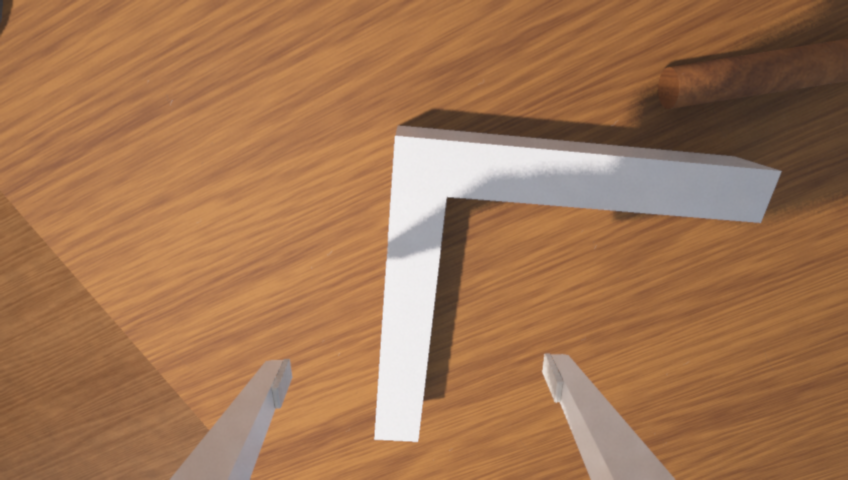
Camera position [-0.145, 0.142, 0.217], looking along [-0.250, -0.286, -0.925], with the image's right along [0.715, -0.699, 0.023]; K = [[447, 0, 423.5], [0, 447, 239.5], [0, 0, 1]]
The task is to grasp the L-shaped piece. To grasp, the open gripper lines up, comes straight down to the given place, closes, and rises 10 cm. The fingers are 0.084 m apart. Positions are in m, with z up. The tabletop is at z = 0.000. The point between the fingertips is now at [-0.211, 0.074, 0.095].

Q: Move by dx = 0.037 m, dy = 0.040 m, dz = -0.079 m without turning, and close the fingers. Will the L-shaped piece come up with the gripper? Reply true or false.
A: false

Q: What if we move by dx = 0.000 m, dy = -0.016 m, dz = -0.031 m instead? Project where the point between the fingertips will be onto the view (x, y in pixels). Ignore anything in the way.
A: [444, 338]

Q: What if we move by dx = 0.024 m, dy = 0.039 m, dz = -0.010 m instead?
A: [383, 229]

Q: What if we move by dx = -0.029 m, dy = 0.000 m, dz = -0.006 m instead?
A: [361, 399]

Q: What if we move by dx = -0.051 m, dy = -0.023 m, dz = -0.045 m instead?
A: [374, 394]

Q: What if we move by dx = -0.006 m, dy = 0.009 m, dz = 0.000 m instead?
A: [384, 360]

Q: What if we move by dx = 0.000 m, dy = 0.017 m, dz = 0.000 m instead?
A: [381, 334]

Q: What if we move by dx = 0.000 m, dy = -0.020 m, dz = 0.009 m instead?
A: [460, 416]

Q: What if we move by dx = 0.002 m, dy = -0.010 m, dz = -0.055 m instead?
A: [434, 298]
